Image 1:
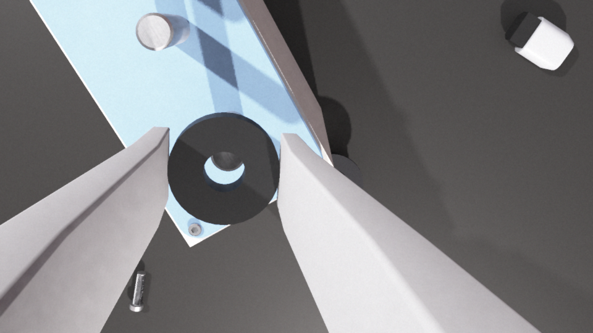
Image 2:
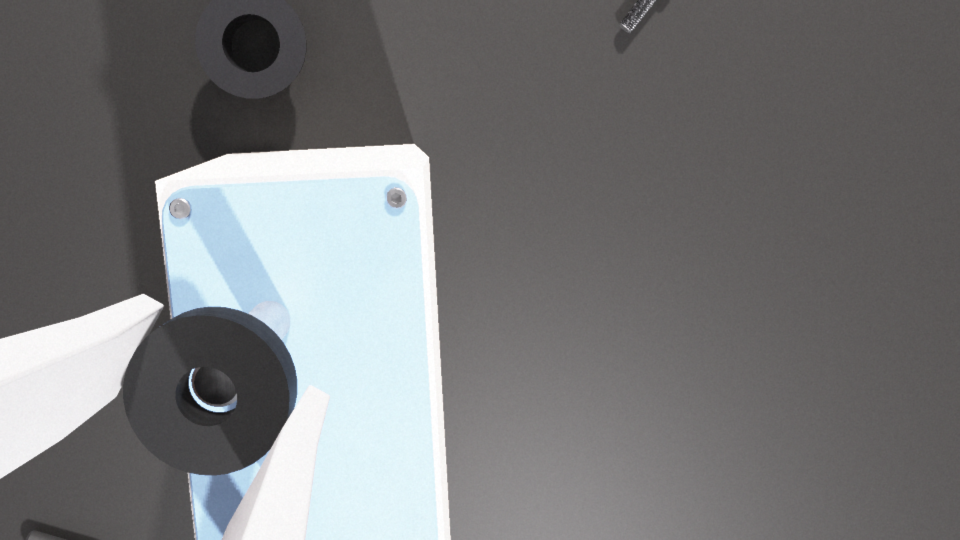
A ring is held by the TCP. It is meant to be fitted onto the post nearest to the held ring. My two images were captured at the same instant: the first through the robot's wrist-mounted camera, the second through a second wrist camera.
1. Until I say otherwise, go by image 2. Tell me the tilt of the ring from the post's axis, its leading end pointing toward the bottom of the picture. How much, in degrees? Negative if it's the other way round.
1
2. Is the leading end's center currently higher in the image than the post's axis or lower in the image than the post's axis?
Higher
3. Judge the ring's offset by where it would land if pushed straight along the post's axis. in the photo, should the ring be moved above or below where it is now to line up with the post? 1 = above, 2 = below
2
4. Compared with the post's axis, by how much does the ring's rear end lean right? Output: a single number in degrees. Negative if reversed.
-1
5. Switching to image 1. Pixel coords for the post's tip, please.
(227,155)
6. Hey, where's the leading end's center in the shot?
(224,165)
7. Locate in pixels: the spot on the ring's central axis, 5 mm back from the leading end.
(224,169)
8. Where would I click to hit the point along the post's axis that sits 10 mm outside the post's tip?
(227,162)
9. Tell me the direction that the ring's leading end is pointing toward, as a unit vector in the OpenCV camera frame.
[-0.11, -0.24, 0.96]
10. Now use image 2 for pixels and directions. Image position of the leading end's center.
(218,383)
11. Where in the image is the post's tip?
(216,383)
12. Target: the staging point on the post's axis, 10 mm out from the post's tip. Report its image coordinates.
(202,399)
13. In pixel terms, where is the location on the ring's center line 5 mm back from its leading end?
(211,391)
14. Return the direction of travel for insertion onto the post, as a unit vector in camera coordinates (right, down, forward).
[-0.02, -0.18, 0.98]
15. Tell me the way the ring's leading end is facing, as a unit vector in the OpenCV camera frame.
[0.00, -0.17, 0.99]
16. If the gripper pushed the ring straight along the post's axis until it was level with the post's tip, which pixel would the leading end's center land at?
(224,376)
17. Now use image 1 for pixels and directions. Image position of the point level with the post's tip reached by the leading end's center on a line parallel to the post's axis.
(225,161)
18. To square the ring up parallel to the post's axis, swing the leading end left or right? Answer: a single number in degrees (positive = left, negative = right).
-1
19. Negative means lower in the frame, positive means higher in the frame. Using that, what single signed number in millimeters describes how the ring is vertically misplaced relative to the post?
-1.9 mm
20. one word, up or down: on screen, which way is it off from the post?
down
